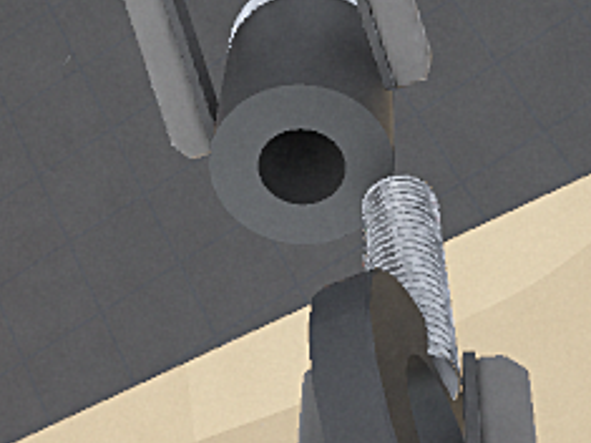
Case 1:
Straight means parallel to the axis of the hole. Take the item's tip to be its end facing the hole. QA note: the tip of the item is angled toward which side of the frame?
Left

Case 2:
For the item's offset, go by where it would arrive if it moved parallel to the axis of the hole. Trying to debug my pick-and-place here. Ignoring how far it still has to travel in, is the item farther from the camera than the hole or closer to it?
Farther

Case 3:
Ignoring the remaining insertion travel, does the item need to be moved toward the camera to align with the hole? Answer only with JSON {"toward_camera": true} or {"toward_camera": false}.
{"toward_camera": true}

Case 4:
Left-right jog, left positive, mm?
10.0 mm

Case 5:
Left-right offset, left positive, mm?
-10.0 mm

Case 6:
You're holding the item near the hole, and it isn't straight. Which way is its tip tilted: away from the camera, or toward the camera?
away

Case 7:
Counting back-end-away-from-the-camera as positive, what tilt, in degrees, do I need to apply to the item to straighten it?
2 degrees
